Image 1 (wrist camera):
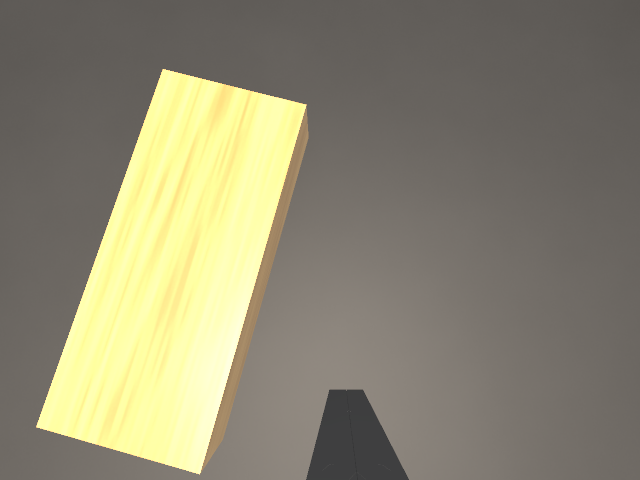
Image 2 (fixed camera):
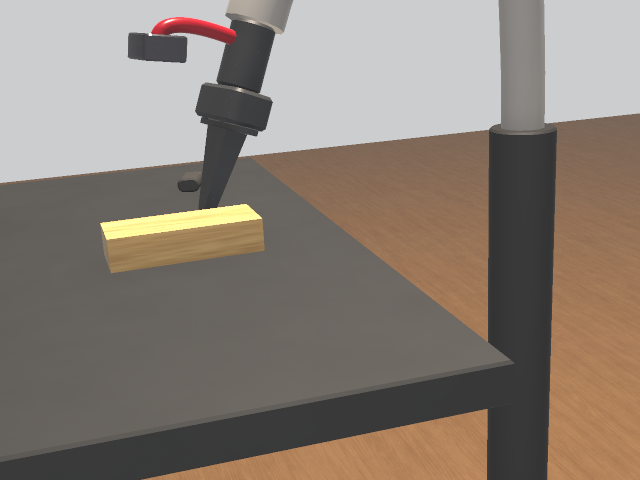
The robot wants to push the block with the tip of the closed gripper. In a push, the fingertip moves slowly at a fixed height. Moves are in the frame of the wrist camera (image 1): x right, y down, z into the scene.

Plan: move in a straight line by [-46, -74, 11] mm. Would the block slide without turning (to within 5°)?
No

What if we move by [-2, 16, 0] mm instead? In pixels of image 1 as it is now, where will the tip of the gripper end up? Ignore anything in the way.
[340, 445]

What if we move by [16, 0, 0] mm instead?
[387, 401]
